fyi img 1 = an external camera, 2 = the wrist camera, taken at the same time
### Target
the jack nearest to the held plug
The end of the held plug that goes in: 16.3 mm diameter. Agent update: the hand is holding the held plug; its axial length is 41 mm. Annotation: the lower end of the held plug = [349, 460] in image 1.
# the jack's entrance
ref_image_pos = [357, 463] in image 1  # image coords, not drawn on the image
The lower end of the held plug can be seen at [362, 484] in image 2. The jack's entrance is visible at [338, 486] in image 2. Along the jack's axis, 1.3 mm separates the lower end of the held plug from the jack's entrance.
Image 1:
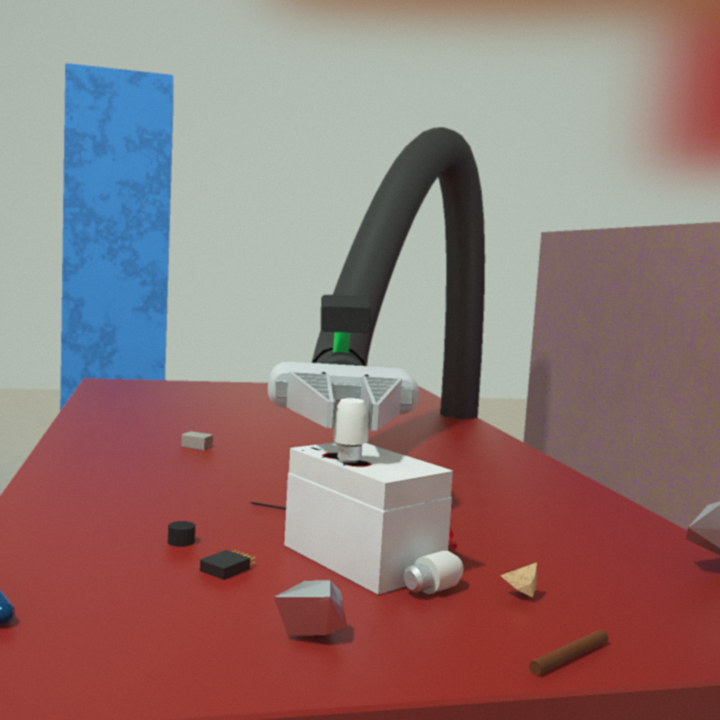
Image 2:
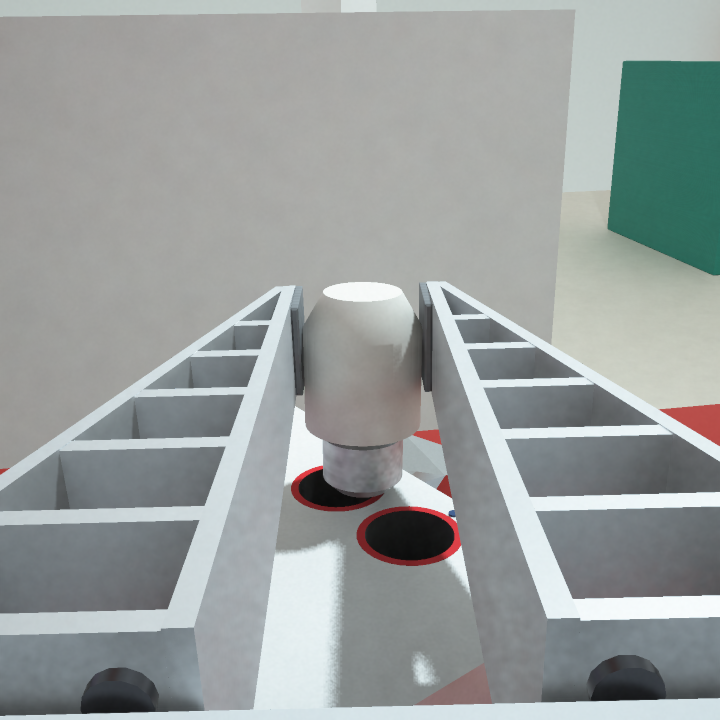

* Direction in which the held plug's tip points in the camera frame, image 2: [0.00, 0.94, 0.33]
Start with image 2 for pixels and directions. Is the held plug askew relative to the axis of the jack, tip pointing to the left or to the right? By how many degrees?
Left, 0.9°
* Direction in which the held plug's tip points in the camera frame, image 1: [-0.04, 0.99, 0.15]
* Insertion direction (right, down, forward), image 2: [0.02, 0.93, 0.36]
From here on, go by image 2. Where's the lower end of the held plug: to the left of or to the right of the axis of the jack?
Right
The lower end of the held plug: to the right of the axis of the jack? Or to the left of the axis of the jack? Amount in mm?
Right, 5.0 mm
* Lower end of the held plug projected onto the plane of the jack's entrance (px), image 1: [349, 462]
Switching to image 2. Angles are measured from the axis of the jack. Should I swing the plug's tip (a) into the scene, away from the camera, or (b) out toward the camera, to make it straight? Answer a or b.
a
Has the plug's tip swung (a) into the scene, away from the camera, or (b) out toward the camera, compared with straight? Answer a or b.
b
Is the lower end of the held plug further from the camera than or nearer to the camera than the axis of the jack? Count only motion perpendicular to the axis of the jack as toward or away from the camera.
Nearer
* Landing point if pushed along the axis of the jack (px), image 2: [362, 489]
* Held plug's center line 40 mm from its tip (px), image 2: [362, 295]
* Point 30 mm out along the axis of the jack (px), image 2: [334, 351]
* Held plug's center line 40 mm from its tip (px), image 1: [352, 402]
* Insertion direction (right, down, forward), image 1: [-0.06, 0.99, 0.12]
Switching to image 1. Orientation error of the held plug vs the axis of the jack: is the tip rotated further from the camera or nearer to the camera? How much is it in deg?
Further, 1.7°
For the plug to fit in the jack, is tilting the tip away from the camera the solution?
No
